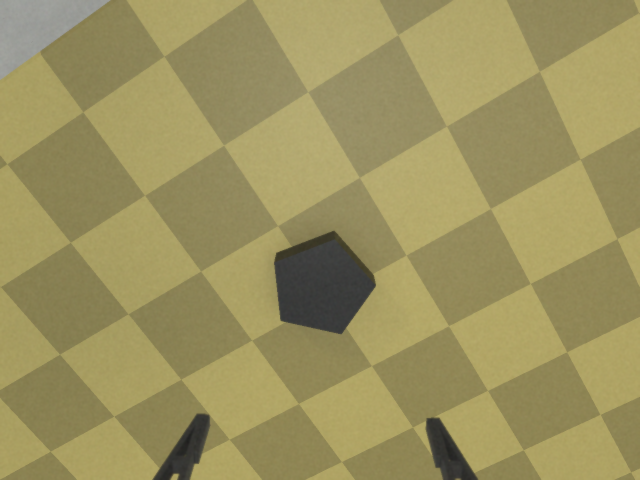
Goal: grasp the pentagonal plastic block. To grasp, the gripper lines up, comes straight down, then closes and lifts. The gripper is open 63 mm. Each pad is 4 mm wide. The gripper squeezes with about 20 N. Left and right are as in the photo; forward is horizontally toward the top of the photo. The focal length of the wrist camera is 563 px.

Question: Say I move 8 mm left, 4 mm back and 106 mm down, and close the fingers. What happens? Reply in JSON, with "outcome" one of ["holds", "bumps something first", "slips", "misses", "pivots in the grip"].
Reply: {"outcome": "bumps something first"}

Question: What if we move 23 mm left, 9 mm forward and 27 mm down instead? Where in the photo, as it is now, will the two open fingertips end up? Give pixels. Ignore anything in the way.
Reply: (154, 344) and (343, 347)

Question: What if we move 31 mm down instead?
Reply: (227, 362) and (410, 365)

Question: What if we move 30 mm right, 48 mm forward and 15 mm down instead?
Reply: (313, 248) and (531, 251)

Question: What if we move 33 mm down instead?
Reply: (228, 359) and (409, 362)
